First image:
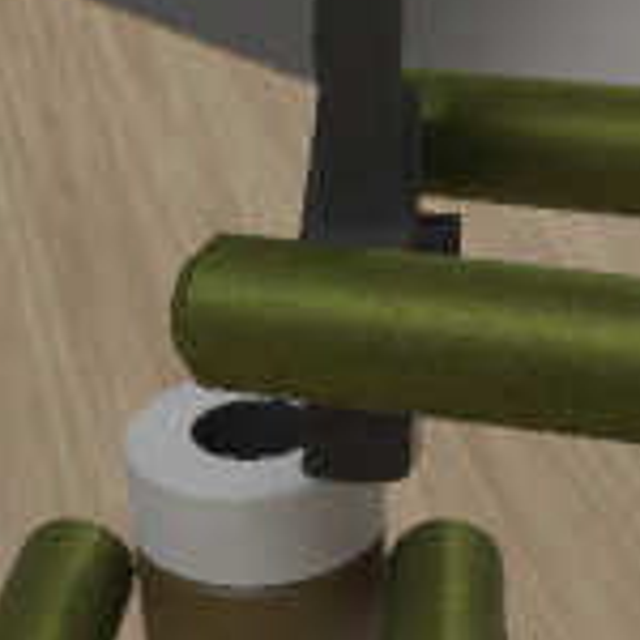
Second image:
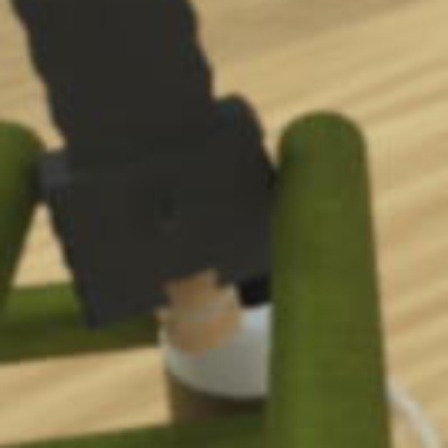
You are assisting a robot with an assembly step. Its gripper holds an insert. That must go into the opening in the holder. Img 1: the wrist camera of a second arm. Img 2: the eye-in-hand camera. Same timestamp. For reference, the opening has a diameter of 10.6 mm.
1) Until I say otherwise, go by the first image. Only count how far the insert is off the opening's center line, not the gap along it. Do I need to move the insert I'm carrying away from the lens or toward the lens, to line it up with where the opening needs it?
I need to move it away from the lens.
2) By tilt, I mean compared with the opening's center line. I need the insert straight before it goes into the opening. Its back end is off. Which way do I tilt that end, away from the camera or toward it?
Away from the camera.
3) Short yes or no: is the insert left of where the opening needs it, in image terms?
No
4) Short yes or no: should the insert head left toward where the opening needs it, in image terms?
Yes
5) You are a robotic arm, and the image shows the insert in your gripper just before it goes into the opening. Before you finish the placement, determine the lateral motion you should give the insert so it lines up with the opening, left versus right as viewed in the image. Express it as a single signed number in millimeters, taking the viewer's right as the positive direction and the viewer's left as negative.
-8.7 mm
